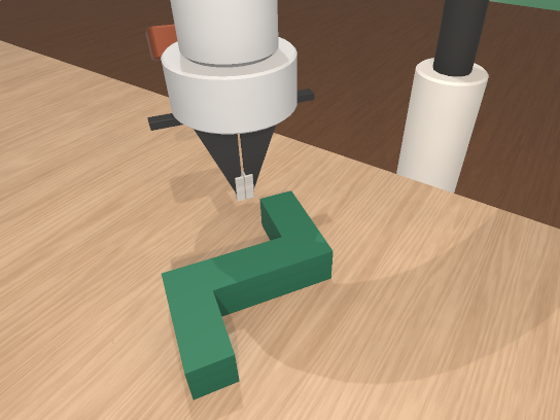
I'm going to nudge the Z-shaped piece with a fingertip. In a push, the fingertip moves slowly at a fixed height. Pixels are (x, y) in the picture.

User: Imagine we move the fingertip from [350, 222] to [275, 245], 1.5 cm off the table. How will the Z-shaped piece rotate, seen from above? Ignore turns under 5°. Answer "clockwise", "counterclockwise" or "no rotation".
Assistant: counterclockwise
